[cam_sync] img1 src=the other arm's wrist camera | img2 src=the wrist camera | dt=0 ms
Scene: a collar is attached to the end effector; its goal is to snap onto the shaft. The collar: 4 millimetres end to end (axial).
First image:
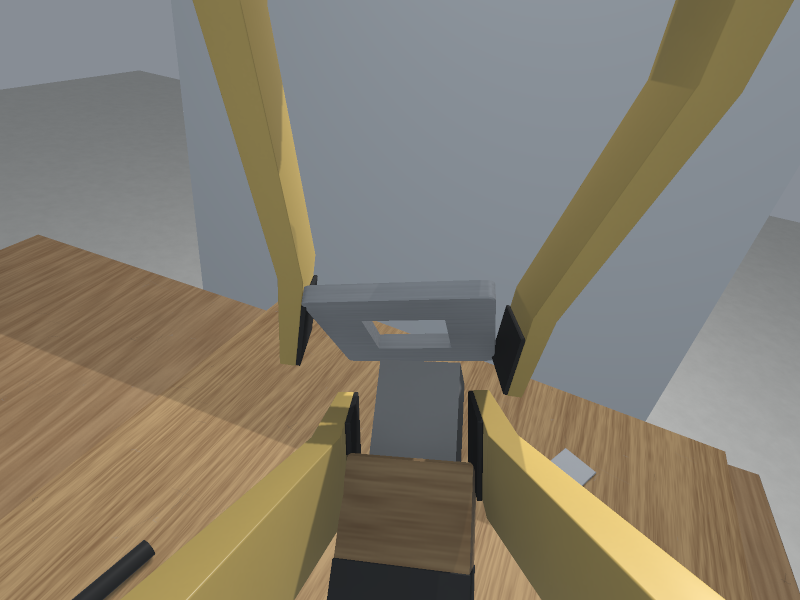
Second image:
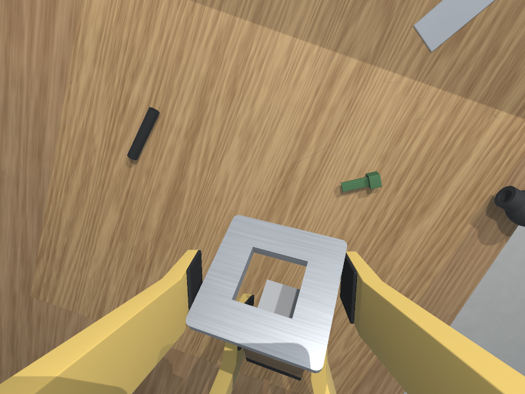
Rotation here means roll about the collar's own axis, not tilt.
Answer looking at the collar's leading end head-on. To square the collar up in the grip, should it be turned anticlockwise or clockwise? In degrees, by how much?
clockwise, 18°

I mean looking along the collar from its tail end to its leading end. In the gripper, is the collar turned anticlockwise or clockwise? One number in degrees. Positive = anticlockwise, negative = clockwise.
-18

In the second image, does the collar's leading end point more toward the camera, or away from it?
away

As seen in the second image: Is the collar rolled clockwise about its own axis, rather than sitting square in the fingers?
yes

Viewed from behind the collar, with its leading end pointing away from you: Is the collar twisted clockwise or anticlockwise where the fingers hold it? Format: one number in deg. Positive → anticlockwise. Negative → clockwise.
-18
